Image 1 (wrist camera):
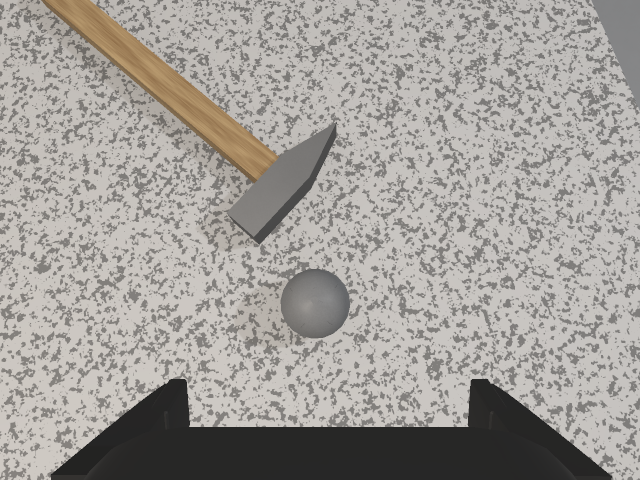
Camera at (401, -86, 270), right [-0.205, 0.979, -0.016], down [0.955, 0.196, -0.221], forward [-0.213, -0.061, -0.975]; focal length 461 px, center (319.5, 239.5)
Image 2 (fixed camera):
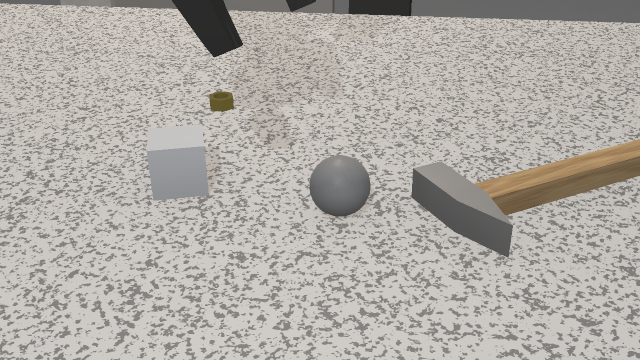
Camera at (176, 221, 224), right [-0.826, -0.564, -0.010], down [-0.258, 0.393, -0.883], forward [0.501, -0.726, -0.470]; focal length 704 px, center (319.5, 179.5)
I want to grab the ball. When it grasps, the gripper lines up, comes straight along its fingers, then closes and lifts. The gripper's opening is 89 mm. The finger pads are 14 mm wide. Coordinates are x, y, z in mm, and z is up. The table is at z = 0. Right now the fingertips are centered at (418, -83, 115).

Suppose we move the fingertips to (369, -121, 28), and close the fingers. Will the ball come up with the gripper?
No

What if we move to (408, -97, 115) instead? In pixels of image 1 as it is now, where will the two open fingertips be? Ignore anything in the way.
(155, 359) and (428, 359)

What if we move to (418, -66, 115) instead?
(239, 413) and (521, 413)

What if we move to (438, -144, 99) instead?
(19, 416) and (271, 416)

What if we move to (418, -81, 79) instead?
(217, 391) and (444, 391)
